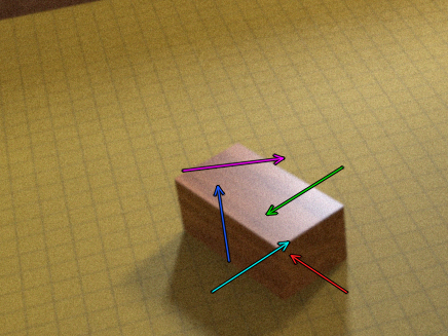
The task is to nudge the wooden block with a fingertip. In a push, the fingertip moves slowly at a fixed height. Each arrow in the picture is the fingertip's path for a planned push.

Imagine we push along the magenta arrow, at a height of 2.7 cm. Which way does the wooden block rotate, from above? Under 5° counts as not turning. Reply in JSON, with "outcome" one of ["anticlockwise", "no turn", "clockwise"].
{"outcome": "clockwise"}
